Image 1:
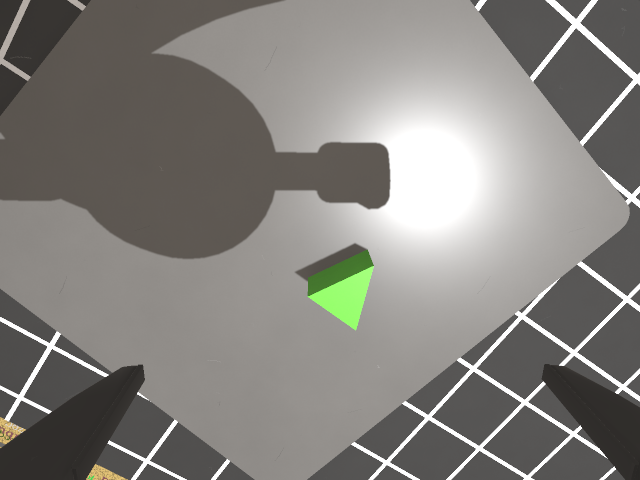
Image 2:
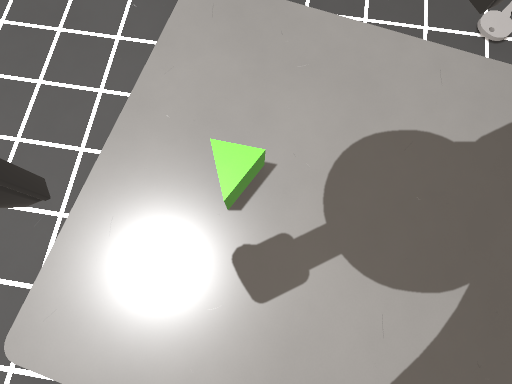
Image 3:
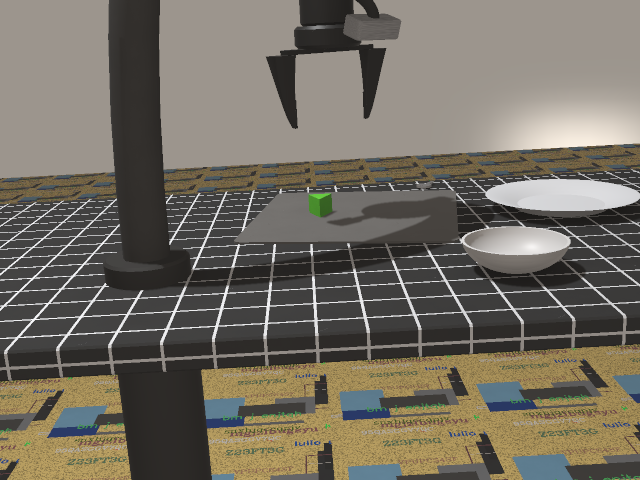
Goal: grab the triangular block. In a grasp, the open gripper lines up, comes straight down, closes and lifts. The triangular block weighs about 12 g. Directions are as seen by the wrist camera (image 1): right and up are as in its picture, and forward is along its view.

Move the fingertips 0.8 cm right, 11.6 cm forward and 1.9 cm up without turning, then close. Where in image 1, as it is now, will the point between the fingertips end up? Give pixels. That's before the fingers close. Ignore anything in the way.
[348, 272]

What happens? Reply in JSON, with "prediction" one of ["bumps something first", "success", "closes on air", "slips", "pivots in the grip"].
{"prediction": "success"}

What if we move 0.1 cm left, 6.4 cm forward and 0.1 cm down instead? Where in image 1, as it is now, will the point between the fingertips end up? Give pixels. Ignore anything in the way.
[334, 327]

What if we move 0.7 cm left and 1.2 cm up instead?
[321, 328]

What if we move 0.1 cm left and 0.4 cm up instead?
[342, 355]

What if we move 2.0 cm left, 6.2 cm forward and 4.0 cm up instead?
[287, 231]

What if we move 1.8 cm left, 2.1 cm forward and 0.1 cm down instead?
[286, 353]

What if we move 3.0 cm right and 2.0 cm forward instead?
[435, 352]

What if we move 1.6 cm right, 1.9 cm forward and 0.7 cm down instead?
[393, 375]
